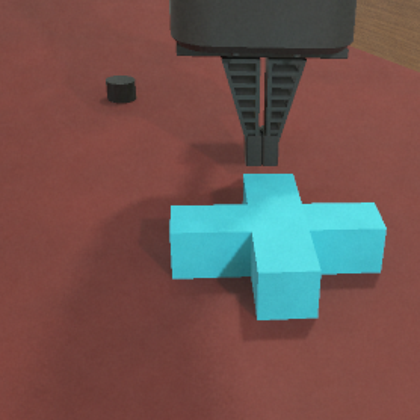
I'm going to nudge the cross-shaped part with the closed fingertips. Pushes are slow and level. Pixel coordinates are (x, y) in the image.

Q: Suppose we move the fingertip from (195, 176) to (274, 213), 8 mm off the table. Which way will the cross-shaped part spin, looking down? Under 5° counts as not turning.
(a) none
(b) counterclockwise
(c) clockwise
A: c

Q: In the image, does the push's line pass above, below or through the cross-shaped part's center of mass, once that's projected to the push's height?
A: Above it

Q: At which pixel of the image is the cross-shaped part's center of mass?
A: (276, 239)

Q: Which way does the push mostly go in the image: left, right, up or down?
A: right
